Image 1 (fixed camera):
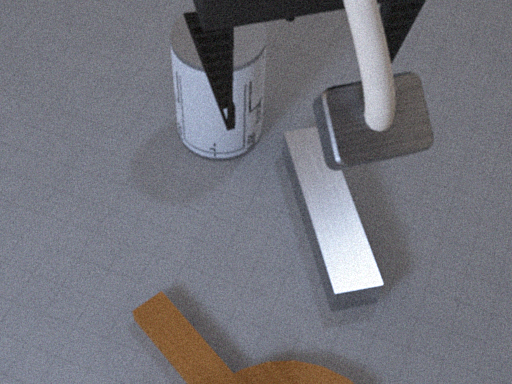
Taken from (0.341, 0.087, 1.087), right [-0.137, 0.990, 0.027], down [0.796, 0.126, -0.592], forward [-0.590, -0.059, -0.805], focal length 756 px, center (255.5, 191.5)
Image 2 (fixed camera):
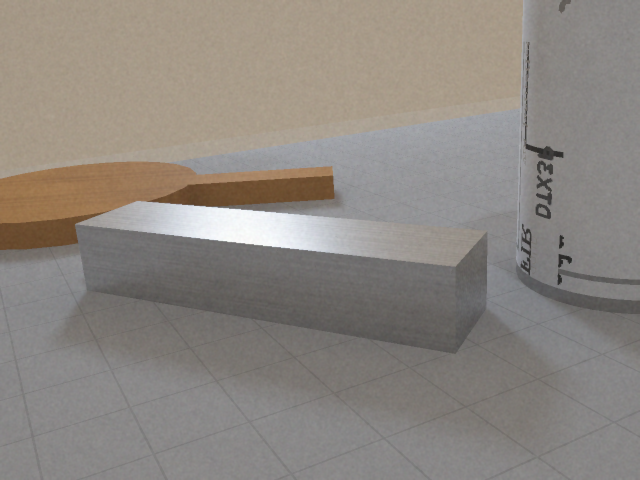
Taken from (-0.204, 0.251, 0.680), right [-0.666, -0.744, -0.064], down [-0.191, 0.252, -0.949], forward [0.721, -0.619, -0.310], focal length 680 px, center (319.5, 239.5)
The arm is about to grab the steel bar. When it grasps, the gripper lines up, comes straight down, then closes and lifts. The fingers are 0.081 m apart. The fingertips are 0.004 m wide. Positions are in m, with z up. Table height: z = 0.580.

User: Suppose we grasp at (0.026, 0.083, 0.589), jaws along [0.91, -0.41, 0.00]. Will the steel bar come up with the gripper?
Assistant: No.

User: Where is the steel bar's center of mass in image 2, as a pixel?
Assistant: (267, 263)
